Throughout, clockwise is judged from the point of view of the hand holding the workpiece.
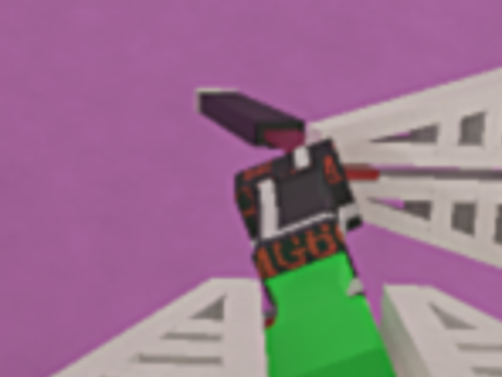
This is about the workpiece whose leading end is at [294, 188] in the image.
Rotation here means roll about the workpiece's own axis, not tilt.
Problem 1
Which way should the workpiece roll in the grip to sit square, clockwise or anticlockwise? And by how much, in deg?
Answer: clockwise, 23 degrees

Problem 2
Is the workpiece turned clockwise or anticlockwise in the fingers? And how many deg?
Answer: anticlockwise, 23 degrees
